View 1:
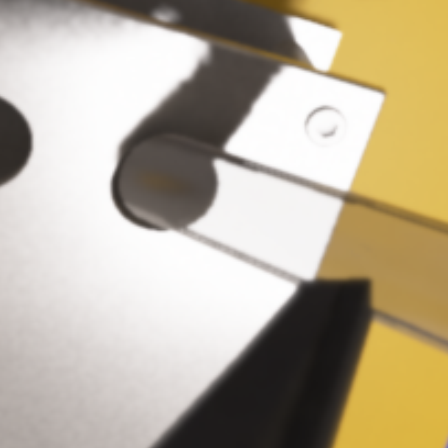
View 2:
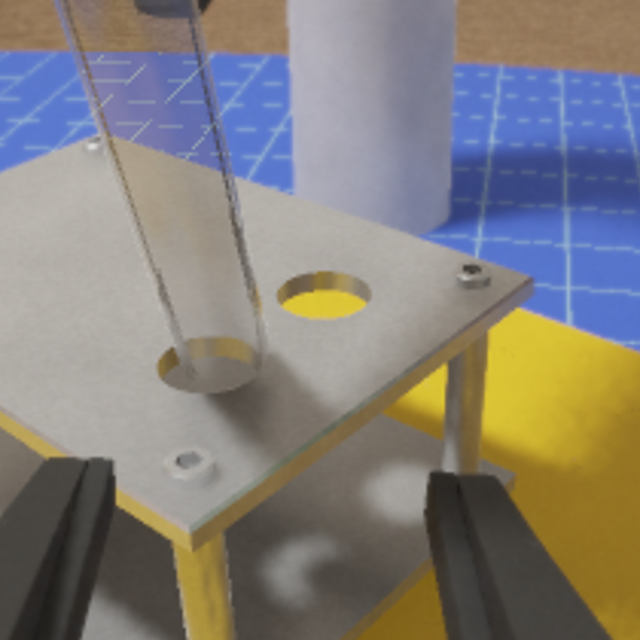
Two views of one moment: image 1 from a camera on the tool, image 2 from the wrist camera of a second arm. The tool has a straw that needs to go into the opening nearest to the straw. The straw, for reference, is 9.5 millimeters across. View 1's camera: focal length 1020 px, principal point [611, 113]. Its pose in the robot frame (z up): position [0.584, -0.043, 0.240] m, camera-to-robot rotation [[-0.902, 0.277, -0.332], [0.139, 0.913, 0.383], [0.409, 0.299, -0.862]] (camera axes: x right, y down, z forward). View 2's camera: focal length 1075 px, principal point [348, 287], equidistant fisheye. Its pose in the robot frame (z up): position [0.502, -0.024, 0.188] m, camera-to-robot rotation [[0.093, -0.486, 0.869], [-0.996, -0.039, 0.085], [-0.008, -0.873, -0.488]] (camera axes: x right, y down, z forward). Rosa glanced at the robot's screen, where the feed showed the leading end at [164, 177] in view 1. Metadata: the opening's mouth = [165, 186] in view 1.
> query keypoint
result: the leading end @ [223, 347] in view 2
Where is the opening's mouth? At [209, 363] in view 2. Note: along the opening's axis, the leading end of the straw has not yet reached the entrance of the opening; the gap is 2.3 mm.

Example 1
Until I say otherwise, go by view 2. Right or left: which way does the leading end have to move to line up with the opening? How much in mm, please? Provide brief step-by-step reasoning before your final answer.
Leading end at [223, 347], opening at [209, 363]
Gap along the axis ≈ 2.3 mm
Pushed straight in, it lands at [225, 366]
Its miss has a component of 16.1 px right
Scale that way ≈ 9.7 px/mm
Offset = 16.1 / 9.7 = 1.7 mm
So: 1.7 mm left

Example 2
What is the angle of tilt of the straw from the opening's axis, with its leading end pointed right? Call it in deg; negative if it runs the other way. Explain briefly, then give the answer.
Leading end at [223, 347]
30 mm back along its center line: [167, 150]
If it were straight, that would be at [204, 62]
The difference has a component of 41.0 px left
At about 11.86 px/mm, that's 41.0 / 11.86 = 3.5 mm
Its rear end leans asin(3.5 / 30) = 7° that way, so its leading end points right
So: 7

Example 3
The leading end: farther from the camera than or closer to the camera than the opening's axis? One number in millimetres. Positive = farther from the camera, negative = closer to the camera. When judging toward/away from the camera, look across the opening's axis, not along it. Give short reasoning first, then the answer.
View 2: leading end at [223, 347], opening at [209, 363]
View 1: leading end at [164, 177], opening at [165, 186]
Let g be the gap along the axis, d the offset away from view 2's camera, and s the offset to the right in view 2
s ≈ 1.7 mm
In view 2 it looks 1.5 mm out along the axis: 0.84 g + 0.54 d = 1.5
In view 1 it looks 0.0 mm across the axis (right is positive): -0.9 d - 0.44 s = 0.0
Solving: g = 2.3 mm, d = -0.8 mm
So: -0.8

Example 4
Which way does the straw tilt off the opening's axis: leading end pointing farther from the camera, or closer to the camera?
farther
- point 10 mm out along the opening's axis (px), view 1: [168, 222]
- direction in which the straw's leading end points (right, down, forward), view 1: [-0.77, -0.15, 0.62]
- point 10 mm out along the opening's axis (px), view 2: [201, 278]
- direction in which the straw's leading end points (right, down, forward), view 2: [0.06, 0.57, 0.82]
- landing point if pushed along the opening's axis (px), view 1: [163, 170]
